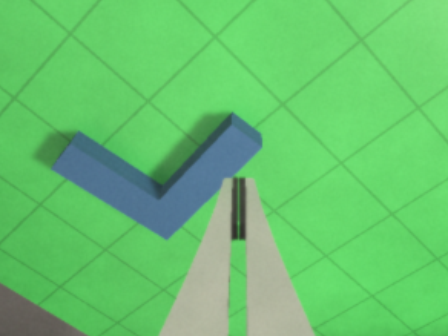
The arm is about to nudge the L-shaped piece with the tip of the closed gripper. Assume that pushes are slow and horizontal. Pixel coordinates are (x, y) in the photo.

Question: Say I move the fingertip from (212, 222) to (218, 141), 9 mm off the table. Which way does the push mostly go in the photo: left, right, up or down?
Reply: up

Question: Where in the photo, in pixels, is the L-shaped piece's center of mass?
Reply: (162, 178)

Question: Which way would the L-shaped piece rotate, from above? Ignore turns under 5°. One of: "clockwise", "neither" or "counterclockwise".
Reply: counterclockwise
